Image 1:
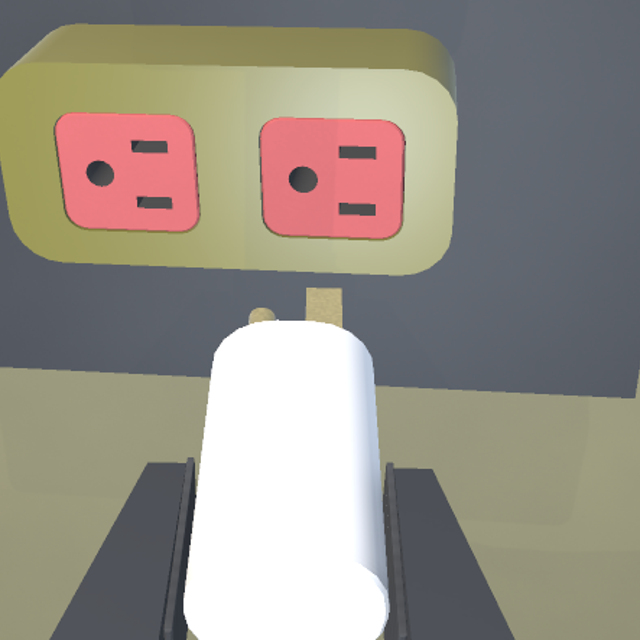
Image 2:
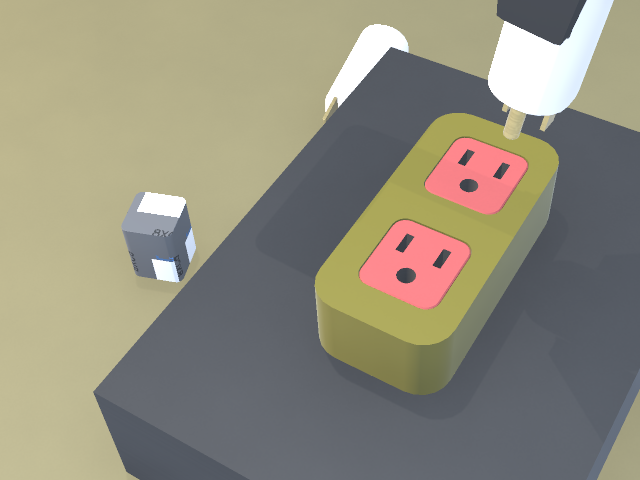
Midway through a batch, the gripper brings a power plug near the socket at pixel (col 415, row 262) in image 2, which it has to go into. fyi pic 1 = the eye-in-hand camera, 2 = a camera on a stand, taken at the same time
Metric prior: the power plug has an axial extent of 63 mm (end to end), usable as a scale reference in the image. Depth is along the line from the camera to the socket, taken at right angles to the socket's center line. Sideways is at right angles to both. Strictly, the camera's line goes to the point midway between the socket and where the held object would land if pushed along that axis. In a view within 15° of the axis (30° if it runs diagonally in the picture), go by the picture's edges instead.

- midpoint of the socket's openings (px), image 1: (127, 174)
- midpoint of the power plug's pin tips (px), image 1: (294, 316)
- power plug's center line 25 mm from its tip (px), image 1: (291, 413)
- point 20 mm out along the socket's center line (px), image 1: (100, 217)
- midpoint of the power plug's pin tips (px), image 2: (519, 125)
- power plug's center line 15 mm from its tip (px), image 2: (532, 85)
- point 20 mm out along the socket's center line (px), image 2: (417, 218)
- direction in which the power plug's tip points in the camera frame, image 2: [-0.10, 0.66, 0.74]
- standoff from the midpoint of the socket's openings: 31.2 mm
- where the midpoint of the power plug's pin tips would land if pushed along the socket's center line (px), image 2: (509, 196)
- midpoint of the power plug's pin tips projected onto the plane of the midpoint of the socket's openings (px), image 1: (312, 237)
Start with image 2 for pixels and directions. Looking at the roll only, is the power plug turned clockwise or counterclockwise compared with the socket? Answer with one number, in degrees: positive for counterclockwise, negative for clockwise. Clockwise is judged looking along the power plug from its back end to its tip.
-3
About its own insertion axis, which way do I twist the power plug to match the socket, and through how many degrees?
Counterclockwise, through 3 degrees.
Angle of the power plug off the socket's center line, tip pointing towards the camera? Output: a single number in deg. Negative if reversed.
+3
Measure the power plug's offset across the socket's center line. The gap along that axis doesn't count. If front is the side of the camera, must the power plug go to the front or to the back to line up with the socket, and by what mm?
To the front, 30.3 mm.
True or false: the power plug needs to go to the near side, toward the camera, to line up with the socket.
True
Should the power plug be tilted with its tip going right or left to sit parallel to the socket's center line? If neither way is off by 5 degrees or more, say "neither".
right
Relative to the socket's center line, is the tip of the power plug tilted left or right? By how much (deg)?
8 degrees left
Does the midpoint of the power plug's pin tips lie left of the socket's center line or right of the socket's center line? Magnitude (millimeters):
26.9 mm right
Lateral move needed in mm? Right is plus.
-26.9 mm
